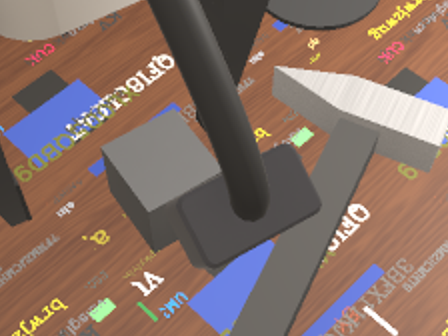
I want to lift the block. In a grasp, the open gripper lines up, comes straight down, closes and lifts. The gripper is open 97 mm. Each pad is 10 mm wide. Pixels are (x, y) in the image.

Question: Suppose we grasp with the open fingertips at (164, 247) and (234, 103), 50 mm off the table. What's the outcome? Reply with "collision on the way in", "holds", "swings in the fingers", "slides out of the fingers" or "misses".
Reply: misses
